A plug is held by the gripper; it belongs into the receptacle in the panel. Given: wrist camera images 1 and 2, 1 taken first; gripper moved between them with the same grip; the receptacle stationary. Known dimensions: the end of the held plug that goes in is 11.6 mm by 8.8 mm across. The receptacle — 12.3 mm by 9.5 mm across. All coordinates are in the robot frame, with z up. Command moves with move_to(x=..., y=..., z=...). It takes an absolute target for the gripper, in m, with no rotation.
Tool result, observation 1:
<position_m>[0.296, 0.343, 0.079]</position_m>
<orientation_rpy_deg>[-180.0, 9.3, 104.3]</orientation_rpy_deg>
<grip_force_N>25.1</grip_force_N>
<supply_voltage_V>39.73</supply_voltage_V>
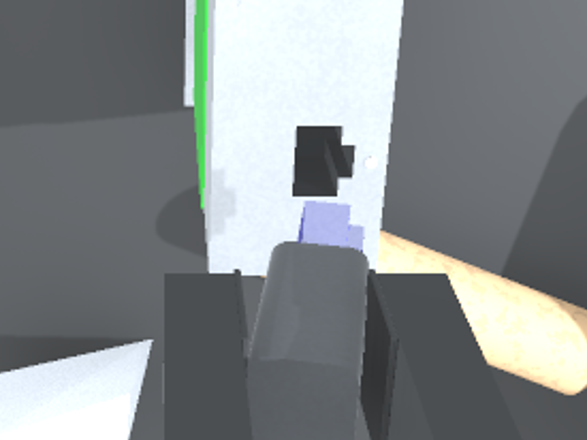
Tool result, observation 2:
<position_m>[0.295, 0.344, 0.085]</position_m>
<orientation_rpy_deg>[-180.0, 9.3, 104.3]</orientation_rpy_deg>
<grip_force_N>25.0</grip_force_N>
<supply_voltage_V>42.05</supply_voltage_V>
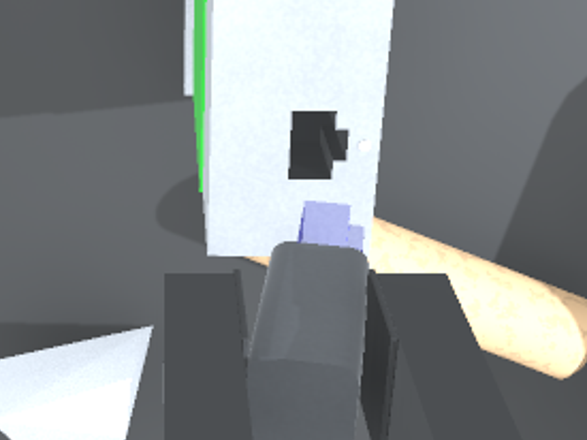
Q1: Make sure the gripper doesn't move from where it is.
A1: move_to(x=0.295, y=0.344, z=0.085)
